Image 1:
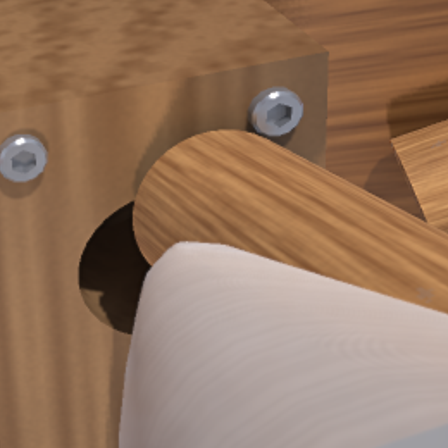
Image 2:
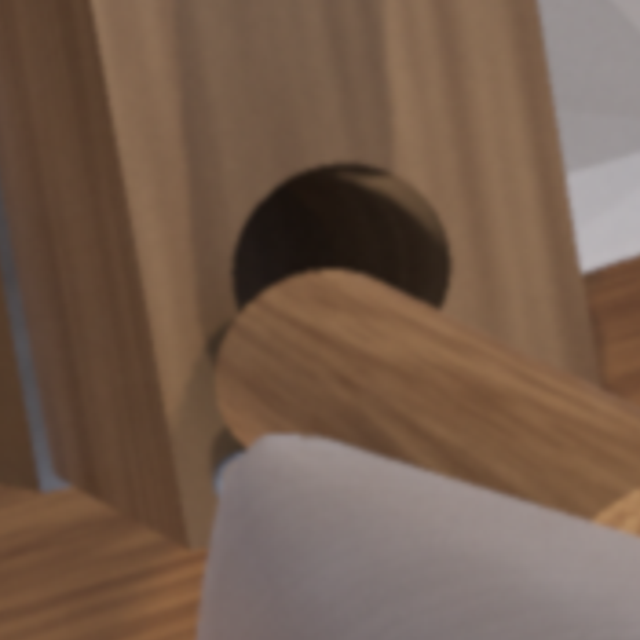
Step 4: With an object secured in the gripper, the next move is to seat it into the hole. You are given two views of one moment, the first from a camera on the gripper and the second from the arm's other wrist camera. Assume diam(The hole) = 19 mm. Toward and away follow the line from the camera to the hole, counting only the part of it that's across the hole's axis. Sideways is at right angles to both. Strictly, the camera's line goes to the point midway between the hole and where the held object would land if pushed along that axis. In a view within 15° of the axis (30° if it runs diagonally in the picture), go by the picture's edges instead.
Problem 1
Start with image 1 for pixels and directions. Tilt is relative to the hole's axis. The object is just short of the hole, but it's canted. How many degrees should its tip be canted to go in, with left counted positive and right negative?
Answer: -7°
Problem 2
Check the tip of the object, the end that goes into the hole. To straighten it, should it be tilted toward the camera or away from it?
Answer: Toward the camera
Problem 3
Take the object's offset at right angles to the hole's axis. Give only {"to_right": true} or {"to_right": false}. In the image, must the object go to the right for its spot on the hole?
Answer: {"to_right": false}
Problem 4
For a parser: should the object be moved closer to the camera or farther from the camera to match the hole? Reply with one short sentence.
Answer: It should be moved farther from the camera.
